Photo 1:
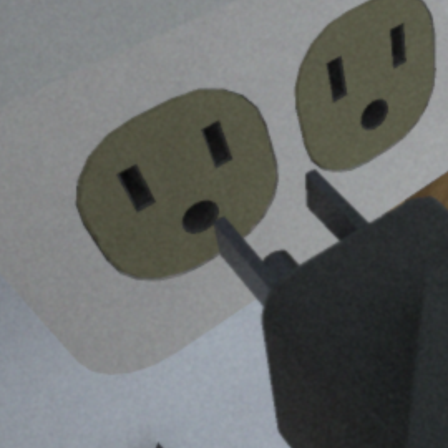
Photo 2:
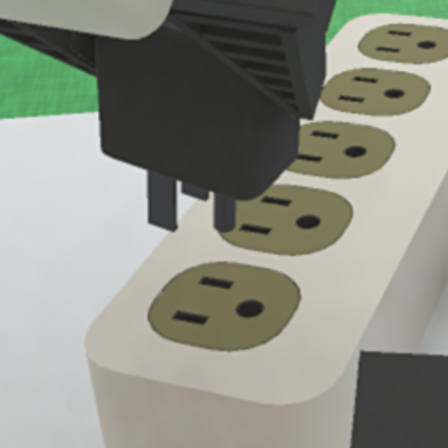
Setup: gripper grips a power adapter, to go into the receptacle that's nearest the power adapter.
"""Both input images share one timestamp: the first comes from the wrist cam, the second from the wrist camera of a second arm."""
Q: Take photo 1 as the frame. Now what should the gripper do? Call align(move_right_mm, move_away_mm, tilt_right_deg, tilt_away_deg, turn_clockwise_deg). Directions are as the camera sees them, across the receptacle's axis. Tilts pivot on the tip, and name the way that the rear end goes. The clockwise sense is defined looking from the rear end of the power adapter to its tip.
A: align(-3.8, 4.1, 2, -7, -5)
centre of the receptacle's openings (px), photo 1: [189, 191]
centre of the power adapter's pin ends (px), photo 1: [269, 234]
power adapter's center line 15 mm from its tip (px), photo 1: [340, 314]
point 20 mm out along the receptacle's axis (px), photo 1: [263, 271]
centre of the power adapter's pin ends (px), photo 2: [200, 219]
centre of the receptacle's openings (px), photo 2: [225, 304]
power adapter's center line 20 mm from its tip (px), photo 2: [200, 139]
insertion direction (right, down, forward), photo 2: [0.04, 0.88, 0.48]
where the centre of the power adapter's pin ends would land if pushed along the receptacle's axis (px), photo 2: [209, 292]
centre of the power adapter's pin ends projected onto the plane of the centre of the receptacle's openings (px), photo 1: [195, 158]

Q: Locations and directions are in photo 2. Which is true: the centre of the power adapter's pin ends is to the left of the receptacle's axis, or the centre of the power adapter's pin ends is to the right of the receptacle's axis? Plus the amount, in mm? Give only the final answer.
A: 3 mm left

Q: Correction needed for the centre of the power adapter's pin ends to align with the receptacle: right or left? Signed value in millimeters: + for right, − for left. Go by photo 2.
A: 3
